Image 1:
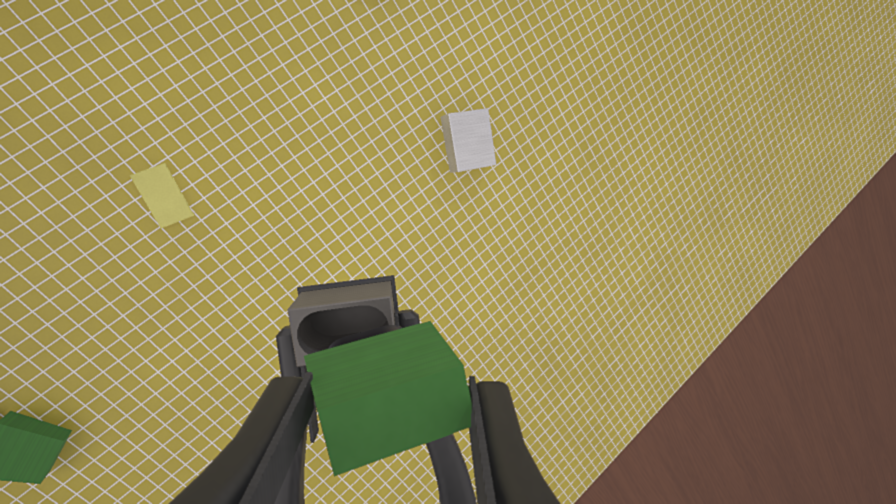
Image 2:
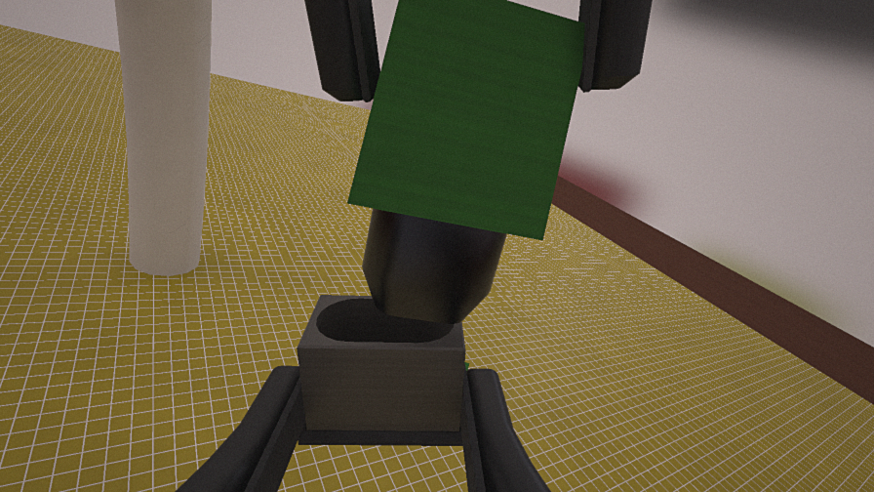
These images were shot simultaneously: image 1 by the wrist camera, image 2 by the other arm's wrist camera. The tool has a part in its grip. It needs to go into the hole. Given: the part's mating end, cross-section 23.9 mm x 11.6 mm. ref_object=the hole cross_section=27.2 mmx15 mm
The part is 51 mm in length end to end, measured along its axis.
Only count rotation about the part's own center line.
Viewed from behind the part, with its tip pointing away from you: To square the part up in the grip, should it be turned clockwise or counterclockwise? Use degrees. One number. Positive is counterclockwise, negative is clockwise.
-14
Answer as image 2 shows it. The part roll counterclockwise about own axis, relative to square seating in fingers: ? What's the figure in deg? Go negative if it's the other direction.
14
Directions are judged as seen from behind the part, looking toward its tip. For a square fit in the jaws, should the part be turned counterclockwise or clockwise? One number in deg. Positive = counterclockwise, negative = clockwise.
-14
